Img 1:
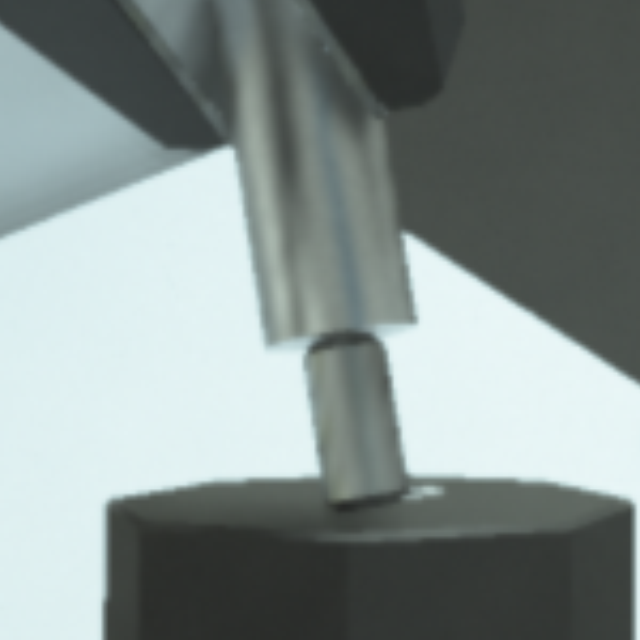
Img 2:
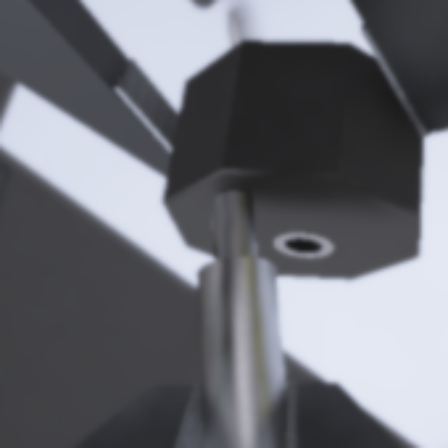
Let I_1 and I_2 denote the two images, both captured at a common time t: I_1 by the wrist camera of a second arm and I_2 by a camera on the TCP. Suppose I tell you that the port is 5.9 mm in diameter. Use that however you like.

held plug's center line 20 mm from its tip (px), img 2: (240, 341)
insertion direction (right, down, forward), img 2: [0.09, -0.87, 0.48]

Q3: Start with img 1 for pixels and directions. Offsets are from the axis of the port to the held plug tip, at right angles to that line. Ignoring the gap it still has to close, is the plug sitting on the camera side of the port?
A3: Yes
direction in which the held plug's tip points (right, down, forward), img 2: [-0.10, -0.87, 0.48]
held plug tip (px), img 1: (369, 508)
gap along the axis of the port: 1 mm
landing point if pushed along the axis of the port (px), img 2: (233, 188)
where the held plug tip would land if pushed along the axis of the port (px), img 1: (369, 524)
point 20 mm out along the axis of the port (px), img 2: (289, 377)
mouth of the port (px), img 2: (303, 245)
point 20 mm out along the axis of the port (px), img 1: (386, 233)
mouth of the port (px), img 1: (386, 491)
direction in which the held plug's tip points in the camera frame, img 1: [0.17, 0.98, -0.11]

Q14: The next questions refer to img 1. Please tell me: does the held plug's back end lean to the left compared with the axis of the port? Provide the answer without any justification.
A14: yes

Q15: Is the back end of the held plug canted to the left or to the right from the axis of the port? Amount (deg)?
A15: 9° left
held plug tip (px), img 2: (231, 195)
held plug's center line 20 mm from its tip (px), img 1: (320, 202)

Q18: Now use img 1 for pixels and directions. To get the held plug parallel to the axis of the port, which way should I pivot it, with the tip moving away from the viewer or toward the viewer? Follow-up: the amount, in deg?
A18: 5° away
